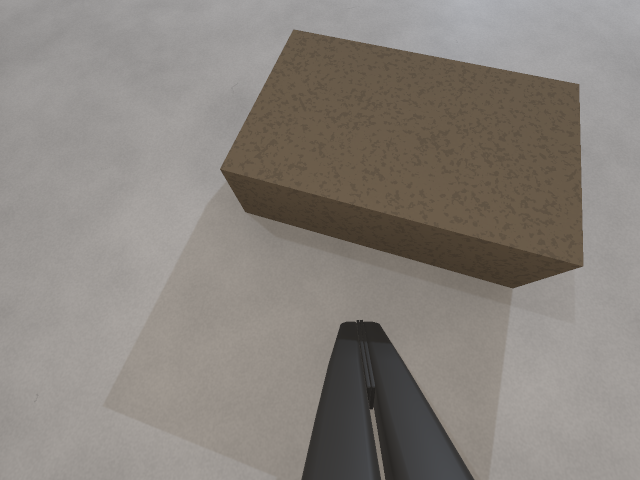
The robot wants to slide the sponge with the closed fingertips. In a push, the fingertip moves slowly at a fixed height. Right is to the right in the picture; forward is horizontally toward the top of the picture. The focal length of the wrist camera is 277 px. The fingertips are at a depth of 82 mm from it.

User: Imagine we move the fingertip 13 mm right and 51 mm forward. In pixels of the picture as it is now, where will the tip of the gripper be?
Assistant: (387, 180)

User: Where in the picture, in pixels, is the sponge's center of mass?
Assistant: (398, 153)

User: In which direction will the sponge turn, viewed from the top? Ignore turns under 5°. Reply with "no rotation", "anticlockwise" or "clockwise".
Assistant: no rotation
